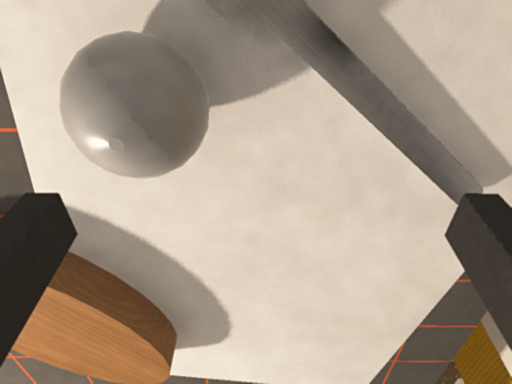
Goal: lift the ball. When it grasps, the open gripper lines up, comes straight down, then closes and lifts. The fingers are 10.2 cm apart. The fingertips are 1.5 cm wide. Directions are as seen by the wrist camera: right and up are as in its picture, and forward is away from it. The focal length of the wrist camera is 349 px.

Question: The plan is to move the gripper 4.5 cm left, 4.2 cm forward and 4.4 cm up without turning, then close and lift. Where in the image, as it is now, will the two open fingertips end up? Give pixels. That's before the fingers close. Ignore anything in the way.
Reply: [12, 95] and [275, 95]

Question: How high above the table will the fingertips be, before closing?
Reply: 2.2 cm

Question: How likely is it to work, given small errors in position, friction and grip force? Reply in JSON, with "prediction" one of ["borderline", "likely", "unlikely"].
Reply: {"prediction": "likely"}

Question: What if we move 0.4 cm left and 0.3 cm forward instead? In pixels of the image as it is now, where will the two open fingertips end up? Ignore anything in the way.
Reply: [59, 214] and [431, 215]
